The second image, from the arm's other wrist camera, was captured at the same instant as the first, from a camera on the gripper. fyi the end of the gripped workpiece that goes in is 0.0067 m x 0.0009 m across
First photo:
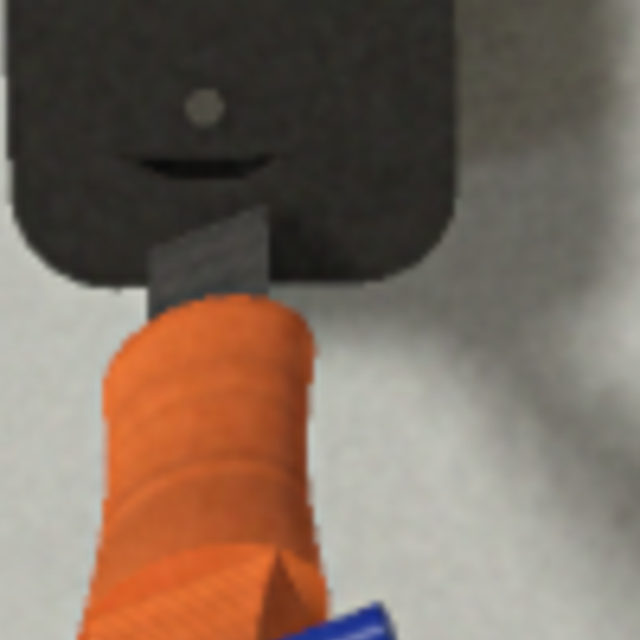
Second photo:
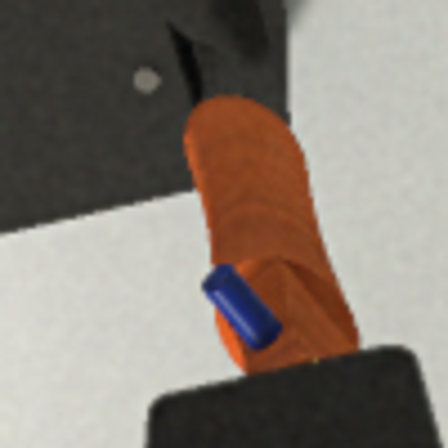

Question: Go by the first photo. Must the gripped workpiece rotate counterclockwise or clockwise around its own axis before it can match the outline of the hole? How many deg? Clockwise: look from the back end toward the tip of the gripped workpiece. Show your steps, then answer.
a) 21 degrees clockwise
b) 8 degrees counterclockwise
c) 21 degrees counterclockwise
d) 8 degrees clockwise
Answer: Across its tip, its midline runs from [156, 254] to [267, 211]
Matched to the hole, that would run from [152, 234] to [271, 230]
So it's rolled about 21° counterclockwise
Answer: a

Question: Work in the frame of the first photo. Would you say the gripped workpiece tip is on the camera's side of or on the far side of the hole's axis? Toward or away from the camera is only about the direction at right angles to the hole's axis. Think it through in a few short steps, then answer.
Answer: The first photo: tip at [212, 232], hole at [206, 171]
The second photo: tip at [224, 67], hole at [191, 67]
Let g be the gap along the axis, d the offset away from the first photo's camera, and s the offset to the right in the first photo
s ≈ 0.8 mm
In the first photo it looks 3.2 mm out along the axis: 0.27 g + 0.96 d - 0.01 s = 3.2
In the second photo it looks -0.2 mm out along the axis: 0.46 g - 0.14 d - 0.88 s = -0.2
Solving: g = 1.9 mm, d = 2.8 mm
Answer: far side

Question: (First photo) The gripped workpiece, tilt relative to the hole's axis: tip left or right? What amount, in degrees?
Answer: left, 3 degrees

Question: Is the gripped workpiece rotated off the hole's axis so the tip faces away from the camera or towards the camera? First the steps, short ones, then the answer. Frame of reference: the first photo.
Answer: If it were straight, the gripped workpiece would be seen about 17° from end-on
It's seen about 24° from end-on
Its back end leans 24 - 17 = 7° away from the camera, so its tip points towards the camera
Answer: towards

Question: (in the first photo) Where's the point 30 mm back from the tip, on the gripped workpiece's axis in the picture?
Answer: [205, 522]

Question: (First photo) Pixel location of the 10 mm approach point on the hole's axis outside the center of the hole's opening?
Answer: [197, 224]

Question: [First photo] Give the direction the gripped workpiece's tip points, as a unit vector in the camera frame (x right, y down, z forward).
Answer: [-0.05, -0.26, 0.96]

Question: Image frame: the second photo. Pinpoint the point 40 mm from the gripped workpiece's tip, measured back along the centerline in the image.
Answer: [291, 344]

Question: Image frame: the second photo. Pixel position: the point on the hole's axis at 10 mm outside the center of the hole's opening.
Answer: [185, 129]

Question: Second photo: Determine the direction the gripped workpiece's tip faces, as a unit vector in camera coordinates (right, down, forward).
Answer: [-0.12, -0.27, 0.96]

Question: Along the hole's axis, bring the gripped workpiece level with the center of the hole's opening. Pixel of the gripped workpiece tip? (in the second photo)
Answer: [225, 55]

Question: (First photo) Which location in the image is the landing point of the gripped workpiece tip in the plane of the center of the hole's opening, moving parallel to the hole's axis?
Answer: [213, 222]

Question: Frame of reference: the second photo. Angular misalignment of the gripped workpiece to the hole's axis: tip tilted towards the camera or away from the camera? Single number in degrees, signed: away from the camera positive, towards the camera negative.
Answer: 4

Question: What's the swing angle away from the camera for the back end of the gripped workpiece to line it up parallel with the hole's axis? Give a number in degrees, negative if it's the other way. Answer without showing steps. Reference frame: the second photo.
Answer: 4
